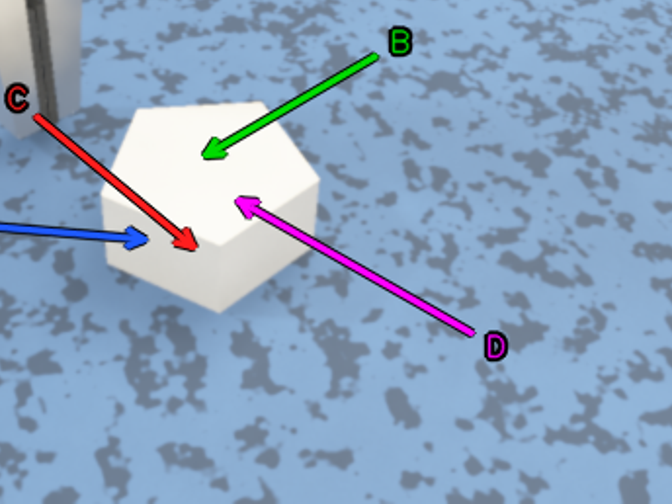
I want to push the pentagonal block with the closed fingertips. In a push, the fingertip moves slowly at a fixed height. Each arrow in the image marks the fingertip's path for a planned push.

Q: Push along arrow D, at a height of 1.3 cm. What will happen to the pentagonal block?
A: It slides along with almost no turn.
